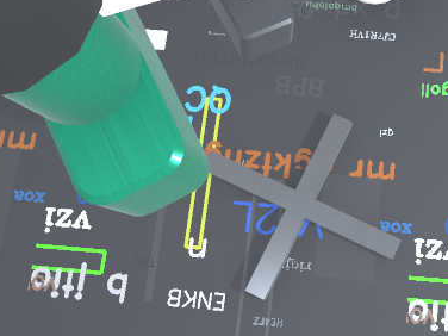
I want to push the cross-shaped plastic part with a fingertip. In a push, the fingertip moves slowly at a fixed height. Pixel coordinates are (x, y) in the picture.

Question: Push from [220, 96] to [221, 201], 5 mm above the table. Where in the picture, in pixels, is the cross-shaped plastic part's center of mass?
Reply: [300, 204]

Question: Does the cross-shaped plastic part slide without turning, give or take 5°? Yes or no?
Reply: No
